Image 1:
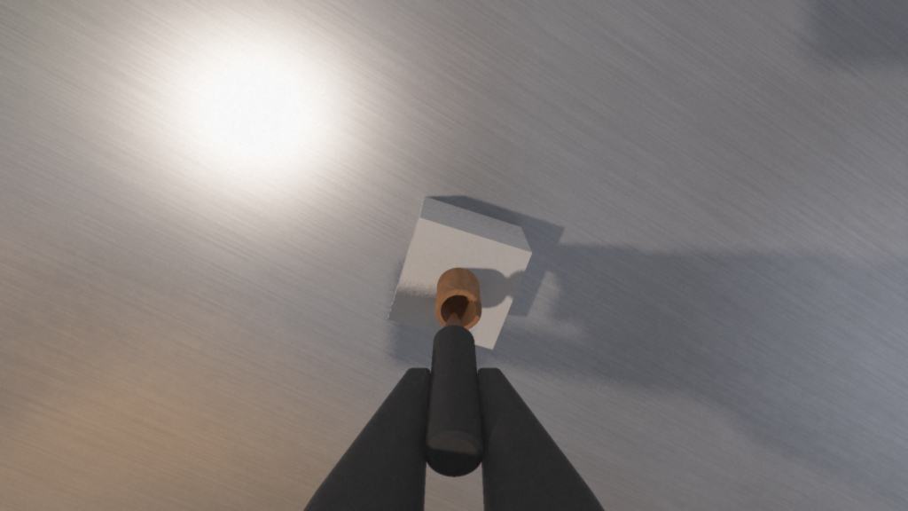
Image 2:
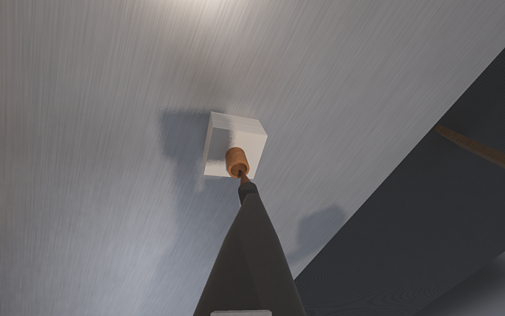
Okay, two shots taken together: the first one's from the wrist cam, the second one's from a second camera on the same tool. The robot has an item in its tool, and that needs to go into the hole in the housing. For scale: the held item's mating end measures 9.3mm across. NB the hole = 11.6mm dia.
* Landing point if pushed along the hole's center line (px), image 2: x=241, y=167
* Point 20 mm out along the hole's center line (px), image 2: x=244, y=189
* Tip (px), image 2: x=242, y=173
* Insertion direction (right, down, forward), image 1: [0.00, -0.35, 0.94]
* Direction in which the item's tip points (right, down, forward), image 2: [-0.21, -0.52, 0.83]
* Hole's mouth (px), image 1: x=458, y=311
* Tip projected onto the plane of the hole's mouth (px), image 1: x=453, y=306
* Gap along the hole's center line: 6 mm
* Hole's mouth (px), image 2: x=239, y=170
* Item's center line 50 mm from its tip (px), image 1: x=453, y=427
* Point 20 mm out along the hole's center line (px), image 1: x=459, y=343
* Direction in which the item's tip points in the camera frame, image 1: [0.00, -0.35, 0.94]

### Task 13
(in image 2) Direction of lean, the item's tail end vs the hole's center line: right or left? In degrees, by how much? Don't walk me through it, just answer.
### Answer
0.0°

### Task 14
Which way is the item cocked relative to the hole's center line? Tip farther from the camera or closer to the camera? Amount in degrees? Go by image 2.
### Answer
0.0°
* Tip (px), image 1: x=453, y=315
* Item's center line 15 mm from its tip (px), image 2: x=246, y=187

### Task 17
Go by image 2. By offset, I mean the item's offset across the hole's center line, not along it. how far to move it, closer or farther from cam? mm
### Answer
farther, 1 mm

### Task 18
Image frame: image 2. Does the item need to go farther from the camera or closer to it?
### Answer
Farther from the camera, by 1 mm.

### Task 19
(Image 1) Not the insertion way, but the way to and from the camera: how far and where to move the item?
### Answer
2 mm farther from the camera

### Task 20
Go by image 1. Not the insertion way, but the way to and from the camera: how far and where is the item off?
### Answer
2 mm too close to the camera
